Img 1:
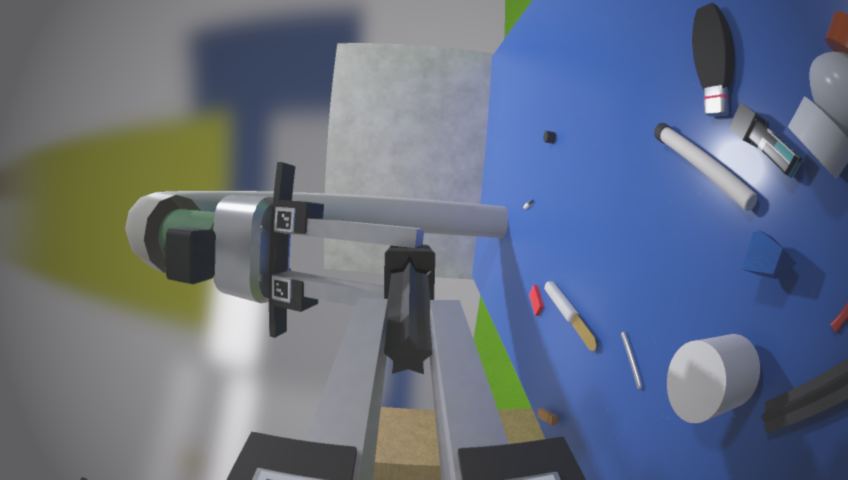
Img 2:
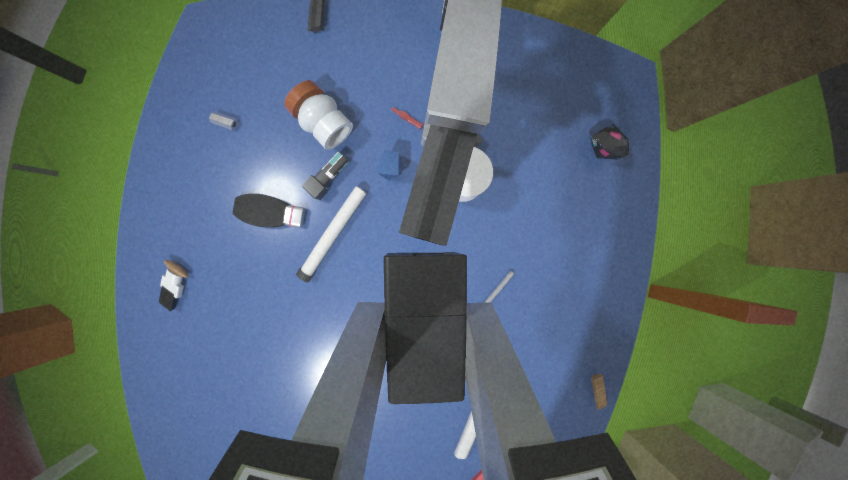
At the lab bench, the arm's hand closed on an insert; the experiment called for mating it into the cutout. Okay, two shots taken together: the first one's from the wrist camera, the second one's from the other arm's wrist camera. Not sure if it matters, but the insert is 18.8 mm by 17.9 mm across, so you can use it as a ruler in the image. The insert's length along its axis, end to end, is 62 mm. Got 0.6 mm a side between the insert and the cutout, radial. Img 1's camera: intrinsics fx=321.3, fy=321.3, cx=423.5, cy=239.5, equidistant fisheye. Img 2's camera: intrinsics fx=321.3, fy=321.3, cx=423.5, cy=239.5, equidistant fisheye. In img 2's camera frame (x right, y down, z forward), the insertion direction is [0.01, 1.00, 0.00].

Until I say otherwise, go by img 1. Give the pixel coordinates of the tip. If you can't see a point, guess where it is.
[409, 279]
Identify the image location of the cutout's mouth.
[409, 277]
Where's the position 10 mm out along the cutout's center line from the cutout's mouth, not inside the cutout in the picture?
[409, 280]
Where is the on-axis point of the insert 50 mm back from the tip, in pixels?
[408, 337]
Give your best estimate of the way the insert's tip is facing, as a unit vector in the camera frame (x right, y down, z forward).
[-0.03, -0.33, 0.94]
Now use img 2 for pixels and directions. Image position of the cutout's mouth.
[423, 253]
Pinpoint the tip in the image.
[424, 240]
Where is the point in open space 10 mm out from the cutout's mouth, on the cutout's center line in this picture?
[423, 227]
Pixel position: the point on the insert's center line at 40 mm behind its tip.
[451, 141]
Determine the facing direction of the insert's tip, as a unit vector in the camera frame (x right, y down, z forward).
[-0.27, 0.96, -0.02]
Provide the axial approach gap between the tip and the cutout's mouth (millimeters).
5.1 mm
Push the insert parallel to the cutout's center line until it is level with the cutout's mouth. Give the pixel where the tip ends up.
[424, 253]
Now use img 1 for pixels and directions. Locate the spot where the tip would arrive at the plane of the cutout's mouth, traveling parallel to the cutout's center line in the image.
[409, 277]
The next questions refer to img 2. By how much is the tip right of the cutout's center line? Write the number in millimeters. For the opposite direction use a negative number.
+0.3
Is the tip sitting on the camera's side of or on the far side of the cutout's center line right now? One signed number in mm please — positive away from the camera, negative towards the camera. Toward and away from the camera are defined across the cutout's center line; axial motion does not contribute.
0.0
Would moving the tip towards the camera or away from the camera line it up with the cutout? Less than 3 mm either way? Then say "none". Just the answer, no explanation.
none
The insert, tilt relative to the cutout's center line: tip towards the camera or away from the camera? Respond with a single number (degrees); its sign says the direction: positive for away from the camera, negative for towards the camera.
-1
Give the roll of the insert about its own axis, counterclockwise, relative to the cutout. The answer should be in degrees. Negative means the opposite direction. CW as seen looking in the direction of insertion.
0
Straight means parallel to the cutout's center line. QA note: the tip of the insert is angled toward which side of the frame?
Left
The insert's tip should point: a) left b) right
b
